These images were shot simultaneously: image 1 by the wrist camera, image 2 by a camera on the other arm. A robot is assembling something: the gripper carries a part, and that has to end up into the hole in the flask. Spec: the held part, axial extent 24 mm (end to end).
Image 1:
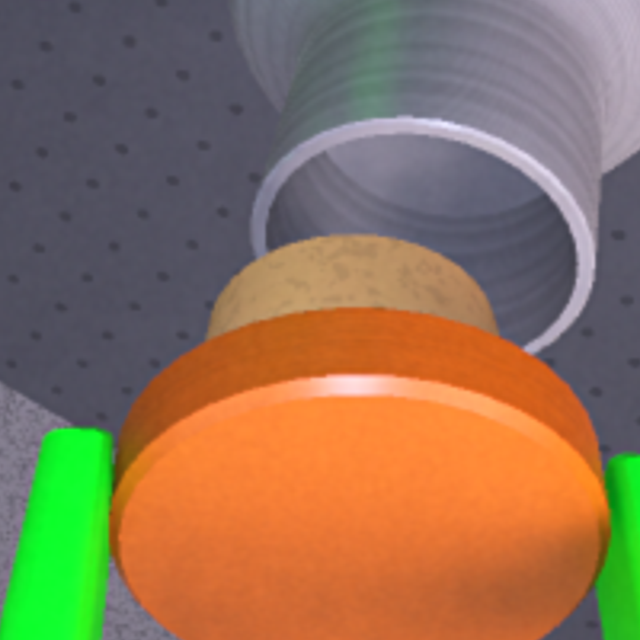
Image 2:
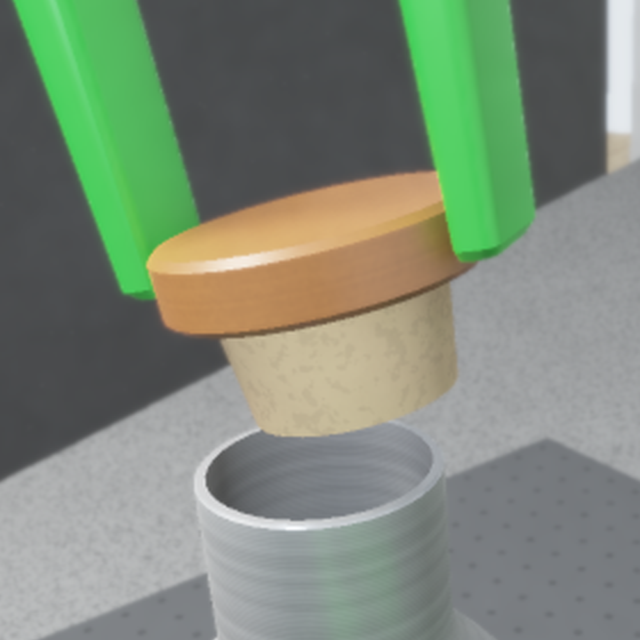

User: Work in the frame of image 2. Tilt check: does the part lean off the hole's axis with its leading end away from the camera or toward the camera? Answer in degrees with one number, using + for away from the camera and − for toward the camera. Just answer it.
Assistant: -6
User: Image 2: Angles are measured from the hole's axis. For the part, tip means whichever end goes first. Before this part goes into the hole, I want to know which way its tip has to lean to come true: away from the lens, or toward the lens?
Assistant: Away from the lens
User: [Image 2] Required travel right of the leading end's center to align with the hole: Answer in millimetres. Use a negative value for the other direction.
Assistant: -5.7
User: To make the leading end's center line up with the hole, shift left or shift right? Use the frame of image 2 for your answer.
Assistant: Left
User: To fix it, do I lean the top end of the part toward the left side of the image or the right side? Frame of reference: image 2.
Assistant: Right side
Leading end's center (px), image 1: [351, 338]
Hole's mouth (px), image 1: [418, 255]
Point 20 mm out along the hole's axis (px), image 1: [389, 413]
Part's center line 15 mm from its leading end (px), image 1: [355, 468]
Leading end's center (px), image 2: [357, 395]
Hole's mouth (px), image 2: [319, 464]
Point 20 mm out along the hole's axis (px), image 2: [303, 320]
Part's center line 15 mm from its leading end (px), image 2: [328, 282]
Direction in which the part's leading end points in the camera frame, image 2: [0.22, 0.91, 0.35]
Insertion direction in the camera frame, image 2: [0.06, 0.90, 0.43]
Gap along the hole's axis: 9.2 mm
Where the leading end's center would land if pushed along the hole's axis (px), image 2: [362, 459]
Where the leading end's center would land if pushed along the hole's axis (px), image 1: [366, 270]
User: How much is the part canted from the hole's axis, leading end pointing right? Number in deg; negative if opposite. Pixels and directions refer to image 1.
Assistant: -10
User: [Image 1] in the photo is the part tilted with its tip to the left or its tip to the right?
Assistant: left
